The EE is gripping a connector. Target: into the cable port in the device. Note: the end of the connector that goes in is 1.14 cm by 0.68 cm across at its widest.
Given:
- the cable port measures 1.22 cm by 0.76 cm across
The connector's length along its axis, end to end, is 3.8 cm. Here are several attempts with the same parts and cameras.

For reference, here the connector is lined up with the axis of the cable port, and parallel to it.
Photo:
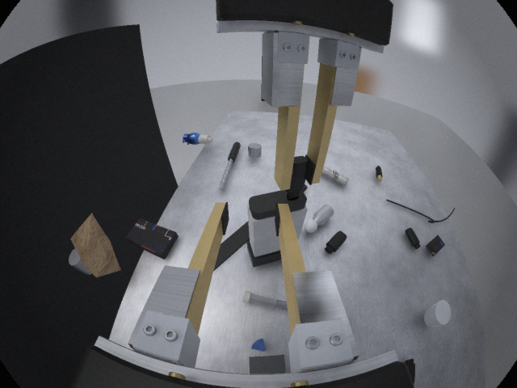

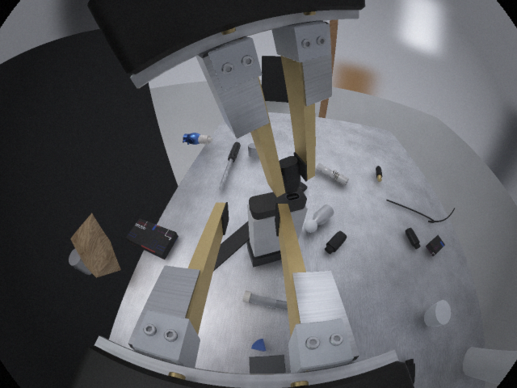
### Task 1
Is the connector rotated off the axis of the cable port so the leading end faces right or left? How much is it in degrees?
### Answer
right, 9.1 degrees

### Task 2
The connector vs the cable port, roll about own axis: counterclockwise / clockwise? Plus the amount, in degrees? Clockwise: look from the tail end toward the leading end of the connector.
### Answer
clockwise, 0.9 degrees

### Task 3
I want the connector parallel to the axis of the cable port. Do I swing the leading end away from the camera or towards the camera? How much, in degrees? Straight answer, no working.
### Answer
towards, 16.5 degrees

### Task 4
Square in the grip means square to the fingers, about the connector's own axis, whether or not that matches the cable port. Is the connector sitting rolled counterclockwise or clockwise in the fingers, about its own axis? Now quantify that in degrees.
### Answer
clockwise, 9.0 degrees

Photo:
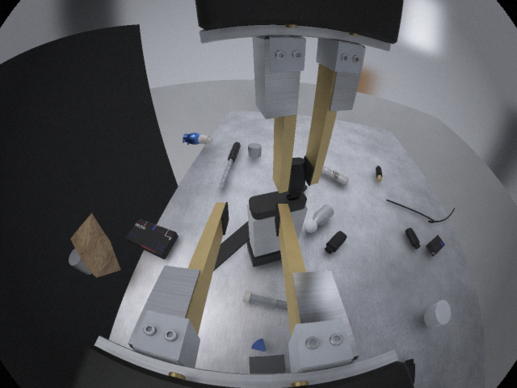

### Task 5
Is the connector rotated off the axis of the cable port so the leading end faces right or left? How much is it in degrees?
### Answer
right, 7.2 degrees

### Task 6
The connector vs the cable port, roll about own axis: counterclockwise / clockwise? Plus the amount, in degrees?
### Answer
clockwise, 21.8 degrees

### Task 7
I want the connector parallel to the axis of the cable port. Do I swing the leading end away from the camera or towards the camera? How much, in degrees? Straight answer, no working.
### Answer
towards, 5.5 degrees

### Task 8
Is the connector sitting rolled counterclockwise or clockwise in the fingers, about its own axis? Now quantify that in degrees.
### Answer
clockwise, 21.6 degrees

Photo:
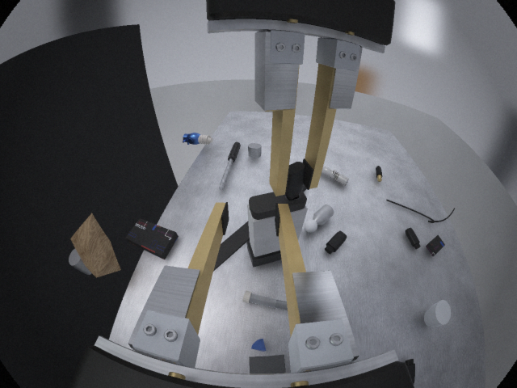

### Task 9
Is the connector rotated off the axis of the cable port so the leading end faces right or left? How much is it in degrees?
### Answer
right, 2.3 degrees

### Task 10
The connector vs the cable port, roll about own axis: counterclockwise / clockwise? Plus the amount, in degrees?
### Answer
counterclockwise, 11.8 degrees

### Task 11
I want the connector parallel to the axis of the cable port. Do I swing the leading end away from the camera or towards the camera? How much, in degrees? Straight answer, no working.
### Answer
towards, 14.2 degrees

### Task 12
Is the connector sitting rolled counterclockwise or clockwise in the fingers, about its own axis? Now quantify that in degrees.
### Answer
counterclockwise, 12.7 degrees

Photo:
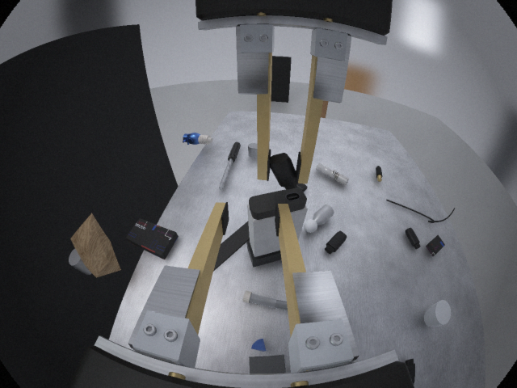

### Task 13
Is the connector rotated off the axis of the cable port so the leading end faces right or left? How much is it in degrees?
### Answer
right, 18.7 degrees

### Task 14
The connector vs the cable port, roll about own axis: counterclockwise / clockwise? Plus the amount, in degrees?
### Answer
clockwise, 19.3 degrees

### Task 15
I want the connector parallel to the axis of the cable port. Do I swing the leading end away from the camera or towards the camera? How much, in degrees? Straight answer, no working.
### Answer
towards, 17.0 degrees

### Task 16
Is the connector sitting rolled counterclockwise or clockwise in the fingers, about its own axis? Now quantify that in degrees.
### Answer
counterclockwise, 7.0 degrees
